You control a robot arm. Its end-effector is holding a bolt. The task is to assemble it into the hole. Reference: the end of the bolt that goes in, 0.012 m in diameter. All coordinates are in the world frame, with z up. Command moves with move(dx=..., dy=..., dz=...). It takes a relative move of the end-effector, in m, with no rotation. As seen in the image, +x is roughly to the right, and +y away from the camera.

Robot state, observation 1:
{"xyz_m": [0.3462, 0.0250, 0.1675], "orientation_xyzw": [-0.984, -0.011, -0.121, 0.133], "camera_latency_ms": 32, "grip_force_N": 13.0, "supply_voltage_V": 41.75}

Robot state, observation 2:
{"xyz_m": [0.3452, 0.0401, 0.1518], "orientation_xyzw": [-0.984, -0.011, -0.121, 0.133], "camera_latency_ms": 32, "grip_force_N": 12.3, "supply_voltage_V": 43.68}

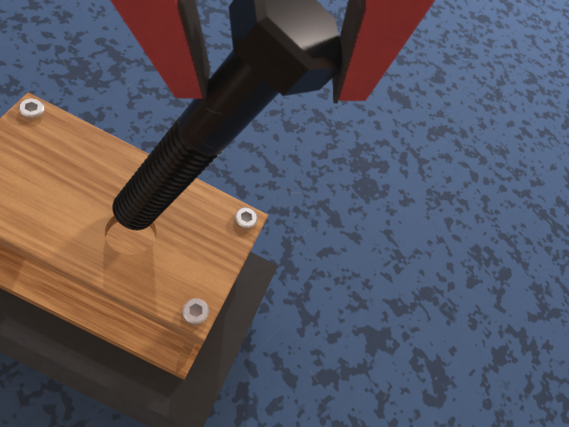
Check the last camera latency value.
32 ms
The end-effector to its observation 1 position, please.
move(dx=0.0010, dy=-0.0151, dz=0.0157)
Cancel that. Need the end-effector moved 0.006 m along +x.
move(dx=0.0060, dy=0.0000, dz=0.0000)
